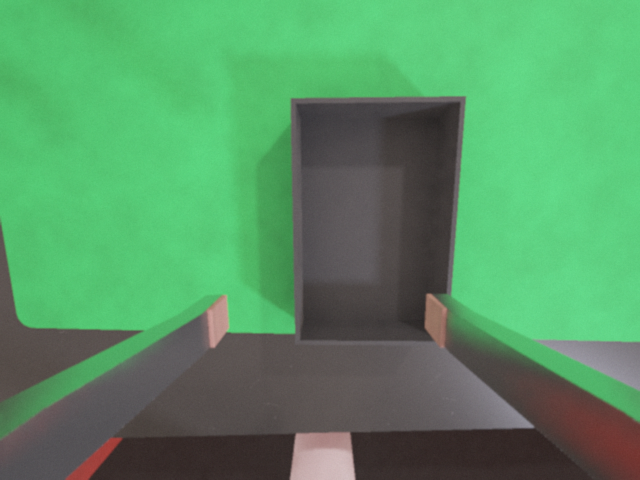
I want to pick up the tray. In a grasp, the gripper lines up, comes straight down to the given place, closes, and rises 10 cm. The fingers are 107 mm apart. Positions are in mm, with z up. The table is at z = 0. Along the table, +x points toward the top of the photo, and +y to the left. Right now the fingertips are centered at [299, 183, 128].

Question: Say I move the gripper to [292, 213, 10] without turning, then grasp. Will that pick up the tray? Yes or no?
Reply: Yes

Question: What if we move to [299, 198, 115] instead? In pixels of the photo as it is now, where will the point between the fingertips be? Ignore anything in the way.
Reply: [299, 302]

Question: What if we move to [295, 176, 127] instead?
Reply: [338, 316]

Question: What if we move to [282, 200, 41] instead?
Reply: [305, 288]

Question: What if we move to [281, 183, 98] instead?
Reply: [325, 317]
